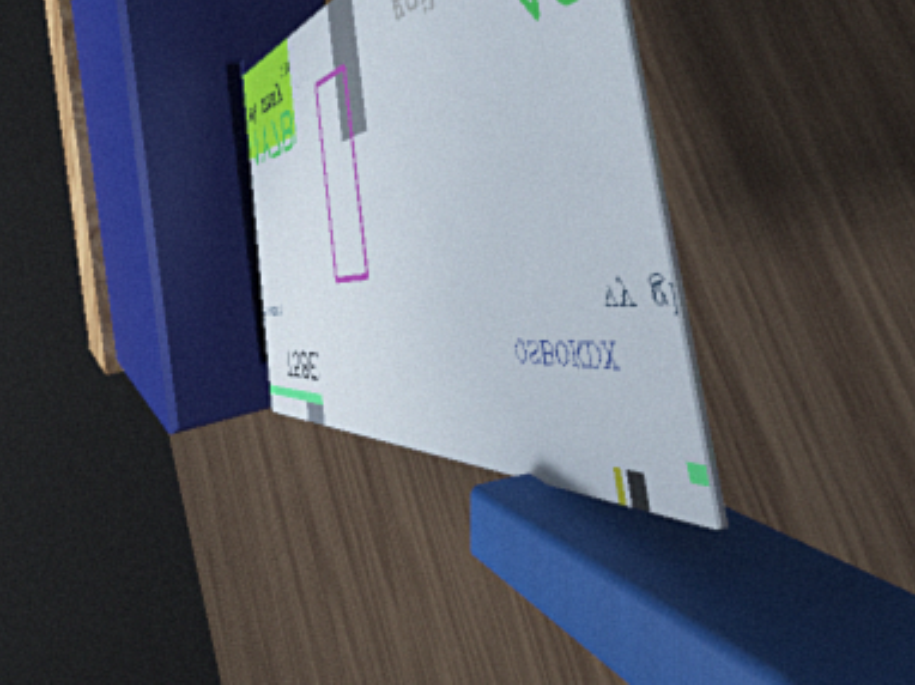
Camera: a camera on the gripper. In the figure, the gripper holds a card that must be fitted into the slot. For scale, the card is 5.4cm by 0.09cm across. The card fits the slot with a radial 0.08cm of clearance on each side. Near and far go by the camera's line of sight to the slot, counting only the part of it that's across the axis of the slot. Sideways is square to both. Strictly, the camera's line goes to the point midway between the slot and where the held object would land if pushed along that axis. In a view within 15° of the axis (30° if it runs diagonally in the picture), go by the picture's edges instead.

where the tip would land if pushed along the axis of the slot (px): x=225, y=221
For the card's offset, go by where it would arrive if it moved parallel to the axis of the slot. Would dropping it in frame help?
No
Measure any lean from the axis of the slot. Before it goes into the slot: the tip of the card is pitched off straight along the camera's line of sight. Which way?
Away from the lens
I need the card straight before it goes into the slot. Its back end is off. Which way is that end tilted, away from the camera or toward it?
Toward the camera.
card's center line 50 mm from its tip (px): x=407, y=194
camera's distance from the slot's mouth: 16.1 cm
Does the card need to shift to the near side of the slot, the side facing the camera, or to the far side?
far
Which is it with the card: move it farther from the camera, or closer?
Move it farther from the camera, 4.3 mm.
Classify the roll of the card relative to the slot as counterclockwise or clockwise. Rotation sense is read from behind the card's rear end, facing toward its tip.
clockwise
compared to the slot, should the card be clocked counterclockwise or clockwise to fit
counterclockwise
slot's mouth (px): x=251, y=215
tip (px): x=259, y=236
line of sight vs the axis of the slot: 22.9°
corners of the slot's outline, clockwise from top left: x=228, y=64, x=240, y=62, x=274, y=361, x=262, y=364
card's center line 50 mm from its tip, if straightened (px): x=429, y=315
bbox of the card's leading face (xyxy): [243, 84, 276, 401]
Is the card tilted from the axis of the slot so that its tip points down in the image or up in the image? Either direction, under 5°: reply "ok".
down
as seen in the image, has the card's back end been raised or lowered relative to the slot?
it's been raised.
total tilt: 15.3°
